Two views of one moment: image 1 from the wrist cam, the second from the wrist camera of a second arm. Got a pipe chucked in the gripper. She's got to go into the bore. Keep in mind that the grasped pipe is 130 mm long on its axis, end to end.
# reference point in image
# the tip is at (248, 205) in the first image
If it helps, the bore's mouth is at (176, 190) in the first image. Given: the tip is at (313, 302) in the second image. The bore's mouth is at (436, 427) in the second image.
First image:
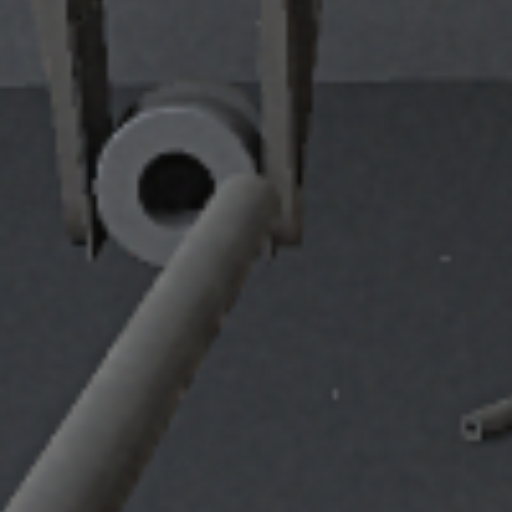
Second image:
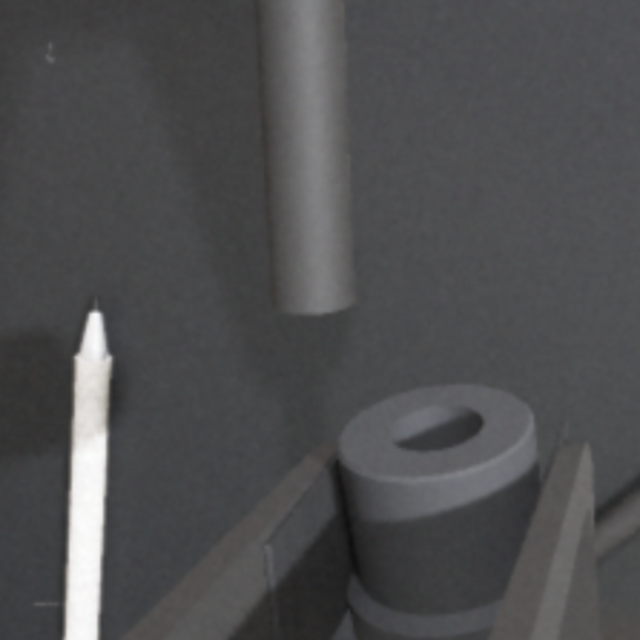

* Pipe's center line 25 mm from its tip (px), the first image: (208, 272)
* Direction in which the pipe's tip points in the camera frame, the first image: [0.10, -0.38, 0.92]
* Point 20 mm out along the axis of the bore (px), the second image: (411, 251)
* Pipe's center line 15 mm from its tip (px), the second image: (306, 154)
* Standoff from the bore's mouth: 15.0 mm
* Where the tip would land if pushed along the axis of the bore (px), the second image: (336, 432)
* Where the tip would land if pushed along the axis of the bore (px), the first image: (260, 186)
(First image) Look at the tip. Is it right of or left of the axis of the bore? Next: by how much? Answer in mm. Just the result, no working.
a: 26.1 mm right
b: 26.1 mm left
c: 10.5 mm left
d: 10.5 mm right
d
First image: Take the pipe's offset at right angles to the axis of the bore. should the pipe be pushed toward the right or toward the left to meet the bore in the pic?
toward the left
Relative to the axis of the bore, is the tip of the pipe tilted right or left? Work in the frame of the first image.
Right
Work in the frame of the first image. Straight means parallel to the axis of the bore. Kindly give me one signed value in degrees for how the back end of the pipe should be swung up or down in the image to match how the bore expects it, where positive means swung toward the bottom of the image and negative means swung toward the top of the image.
-7°
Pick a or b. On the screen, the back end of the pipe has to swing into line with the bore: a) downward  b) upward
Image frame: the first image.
b
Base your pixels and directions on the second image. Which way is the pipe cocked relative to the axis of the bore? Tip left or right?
Left
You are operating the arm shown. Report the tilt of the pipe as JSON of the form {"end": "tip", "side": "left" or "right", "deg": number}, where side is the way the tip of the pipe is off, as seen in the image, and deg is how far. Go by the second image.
{"end": "tip", "side": "left", "deg": 6}
